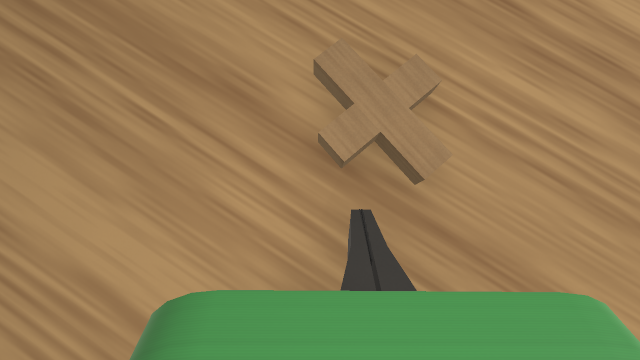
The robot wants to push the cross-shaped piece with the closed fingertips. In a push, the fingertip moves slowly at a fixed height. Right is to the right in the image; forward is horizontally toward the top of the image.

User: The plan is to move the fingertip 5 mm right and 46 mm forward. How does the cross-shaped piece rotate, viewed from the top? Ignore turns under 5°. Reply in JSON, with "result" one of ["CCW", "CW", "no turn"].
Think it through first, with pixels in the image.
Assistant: The push goes from (358, 223) to (367, 119).
In the image, it goes mostly up.
The center of mass is at (378, 111).
The push's line passes left of the center of mass.
Pushing up, left of the center of mass, turns it clockwise.
Answer: {"result": "CW"}

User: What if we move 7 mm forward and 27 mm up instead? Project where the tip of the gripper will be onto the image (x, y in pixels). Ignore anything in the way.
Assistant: (370, 200)

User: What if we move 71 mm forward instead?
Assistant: (355, 68)
